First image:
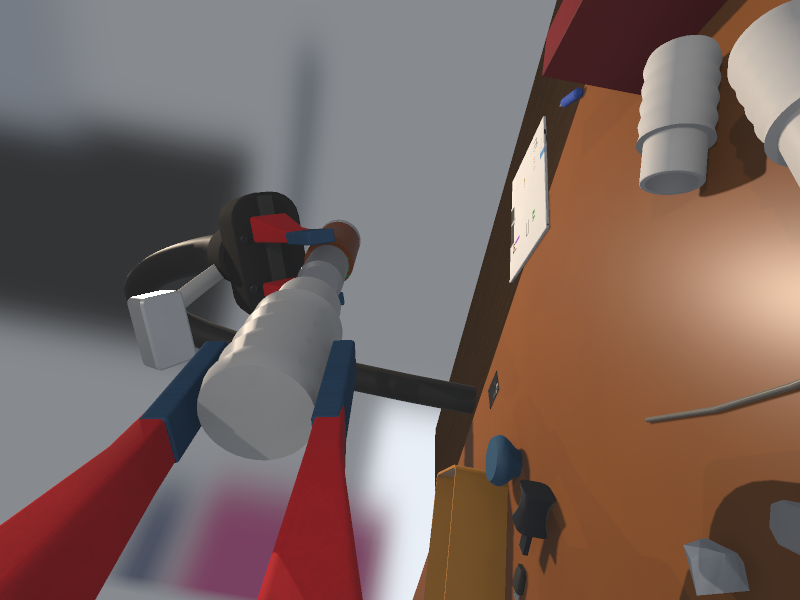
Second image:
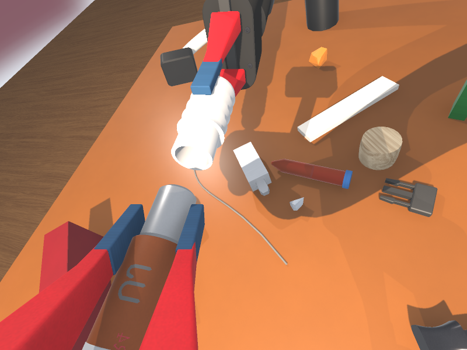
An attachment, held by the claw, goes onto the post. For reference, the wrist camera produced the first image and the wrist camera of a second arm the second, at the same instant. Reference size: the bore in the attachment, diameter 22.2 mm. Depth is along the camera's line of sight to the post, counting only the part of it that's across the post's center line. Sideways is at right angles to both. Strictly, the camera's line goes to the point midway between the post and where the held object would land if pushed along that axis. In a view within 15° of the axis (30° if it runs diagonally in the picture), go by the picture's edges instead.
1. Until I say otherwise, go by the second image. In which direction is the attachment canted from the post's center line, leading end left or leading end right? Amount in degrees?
0.0°
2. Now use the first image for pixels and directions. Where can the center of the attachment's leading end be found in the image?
[308, 306]
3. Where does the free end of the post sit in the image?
[319, 283]
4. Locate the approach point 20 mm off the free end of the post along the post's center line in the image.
[311, 300]
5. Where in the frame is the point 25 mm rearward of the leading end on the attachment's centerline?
[294, 335]
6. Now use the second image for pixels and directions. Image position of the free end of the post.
[178, 192]
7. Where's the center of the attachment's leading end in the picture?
[191, 157]
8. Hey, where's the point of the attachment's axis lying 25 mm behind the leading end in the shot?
[201, 130]
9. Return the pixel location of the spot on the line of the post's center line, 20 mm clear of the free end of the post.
[188, 165]
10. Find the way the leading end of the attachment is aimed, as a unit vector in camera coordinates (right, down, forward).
[-0.18, 0.80, -0.58]
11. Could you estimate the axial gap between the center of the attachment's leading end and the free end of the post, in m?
0.0261
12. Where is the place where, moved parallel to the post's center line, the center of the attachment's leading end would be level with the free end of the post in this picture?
[178, 192]
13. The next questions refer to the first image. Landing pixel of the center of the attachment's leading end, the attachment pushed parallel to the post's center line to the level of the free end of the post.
[319, 283]
